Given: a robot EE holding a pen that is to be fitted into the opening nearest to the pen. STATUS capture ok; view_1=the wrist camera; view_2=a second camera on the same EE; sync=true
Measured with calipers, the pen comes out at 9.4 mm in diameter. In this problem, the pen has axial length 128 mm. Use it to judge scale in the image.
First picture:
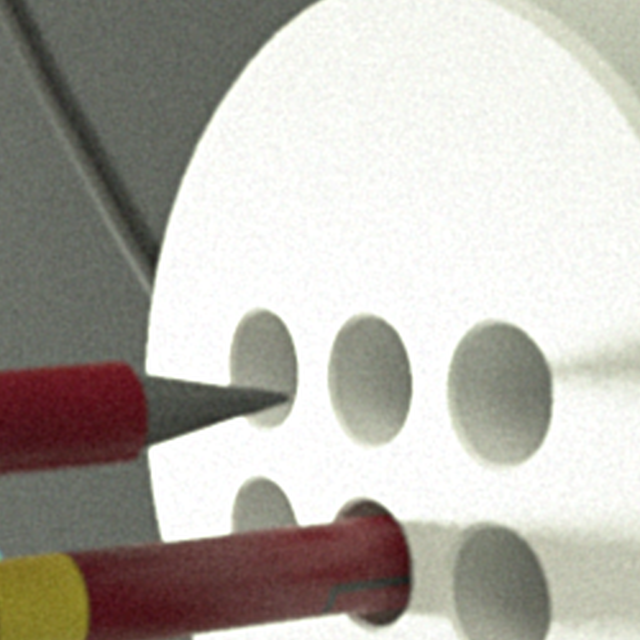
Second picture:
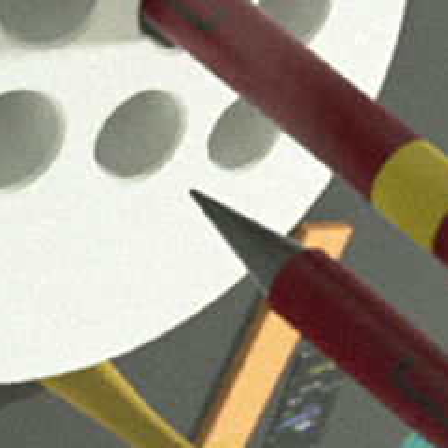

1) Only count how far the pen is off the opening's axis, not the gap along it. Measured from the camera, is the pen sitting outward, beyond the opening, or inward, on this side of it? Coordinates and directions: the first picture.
Inward

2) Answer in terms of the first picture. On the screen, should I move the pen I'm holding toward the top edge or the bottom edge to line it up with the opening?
top

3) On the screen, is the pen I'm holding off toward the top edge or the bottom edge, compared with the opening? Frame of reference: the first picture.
bottom

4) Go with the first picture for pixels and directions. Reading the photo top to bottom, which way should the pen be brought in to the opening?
Toward the top
